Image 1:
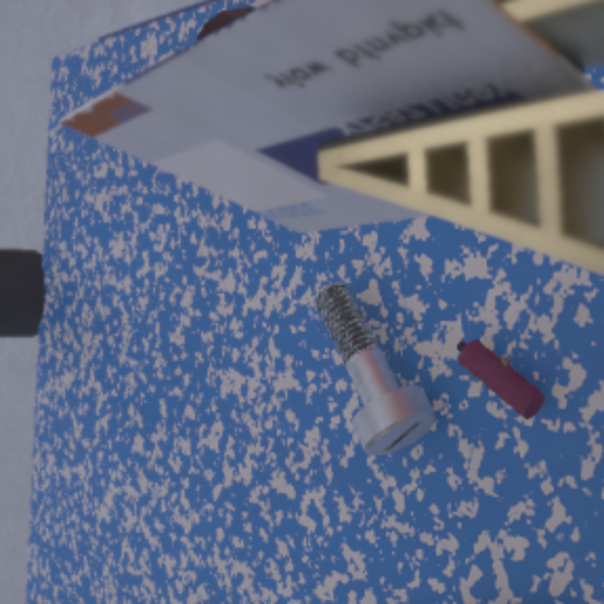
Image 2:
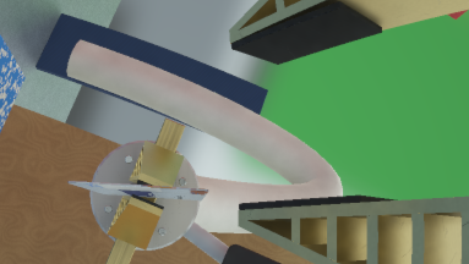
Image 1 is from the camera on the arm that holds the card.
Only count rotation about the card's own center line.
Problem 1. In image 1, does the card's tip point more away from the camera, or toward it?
Away
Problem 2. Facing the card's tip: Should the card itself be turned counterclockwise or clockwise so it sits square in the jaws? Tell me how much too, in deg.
18.7 degrees clockwise
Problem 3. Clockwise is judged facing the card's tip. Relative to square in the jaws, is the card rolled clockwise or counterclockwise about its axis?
Counterclockwise
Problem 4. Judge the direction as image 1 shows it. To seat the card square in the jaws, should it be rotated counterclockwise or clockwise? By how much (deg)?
18.7 degrees counterclockwise
